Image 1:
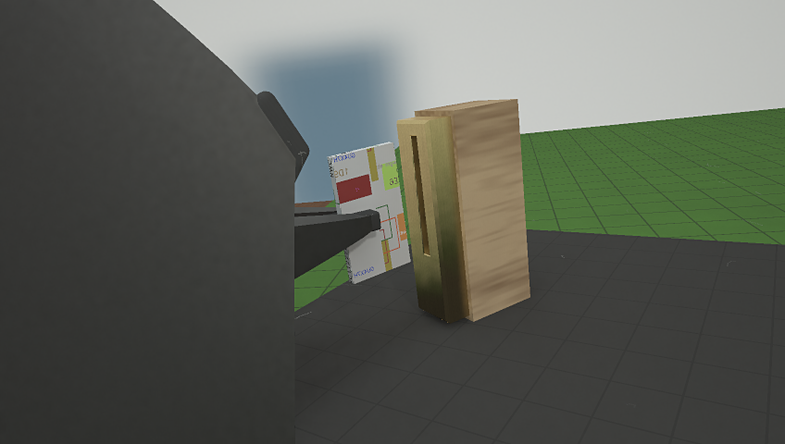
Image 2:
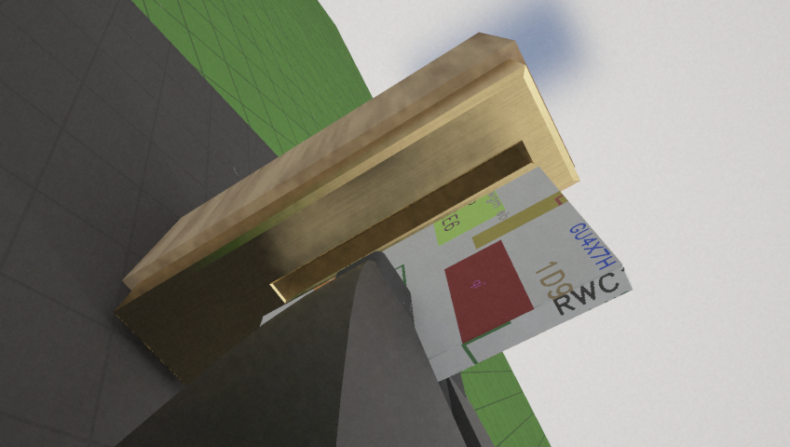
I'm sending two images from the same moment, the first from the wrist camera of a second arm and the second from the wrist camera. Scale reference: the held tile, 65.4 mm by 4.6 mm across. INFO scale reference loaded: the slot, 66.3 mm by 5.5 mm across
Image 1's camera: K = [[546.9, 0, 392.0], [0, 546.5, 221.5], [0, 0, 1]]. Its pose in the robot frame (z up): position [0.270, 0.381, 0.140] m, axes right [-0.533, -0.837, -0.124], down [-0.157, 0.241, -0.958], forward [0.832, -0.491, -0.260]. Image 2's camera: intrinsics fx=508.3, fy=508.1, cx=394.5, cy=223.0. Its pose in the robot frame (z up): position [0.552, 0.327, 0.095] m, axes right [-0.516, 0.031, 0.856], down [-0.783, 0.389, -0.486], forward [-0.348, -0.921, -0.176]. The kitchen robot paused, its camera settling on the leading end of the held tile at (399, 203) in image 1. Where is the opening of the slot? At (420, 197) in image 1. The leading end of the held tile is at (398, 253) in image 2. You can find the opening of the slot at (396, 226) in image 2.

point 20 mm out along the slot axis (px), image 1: (389, 205)
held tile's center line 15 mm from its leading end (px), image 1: (376, 210)
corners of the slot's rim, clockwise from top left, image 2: (272, 284), (520, 142), (531, 163), (285, 301)
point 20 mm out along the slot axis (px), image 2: (399, 267)
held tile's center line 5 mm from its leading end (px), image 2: (399, 266)
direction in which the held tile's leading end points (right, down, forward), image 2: [-0.04, -0.44, 0.90]
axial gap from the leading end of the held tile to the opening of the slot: 13.4 mm
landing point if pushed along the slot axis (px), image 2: (395, 227)
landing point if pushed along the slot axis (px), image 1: (420, 197)
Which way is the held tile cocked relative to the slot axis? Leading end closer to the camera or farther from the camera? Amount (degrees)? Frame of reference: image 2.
closer, 3.5°
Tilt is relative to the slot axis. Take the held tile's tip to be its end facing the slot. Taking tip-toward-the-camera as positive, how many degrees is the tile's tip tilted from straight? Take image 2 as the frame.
3.5 degrees
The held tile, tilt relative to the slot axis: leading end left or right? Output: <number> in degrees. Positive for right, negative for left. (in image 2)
-0.2
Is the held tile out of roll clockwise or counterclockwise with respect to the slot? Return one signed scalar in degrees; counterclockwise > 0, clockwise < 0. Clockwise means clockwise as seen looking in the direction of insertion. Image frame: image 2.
0.0
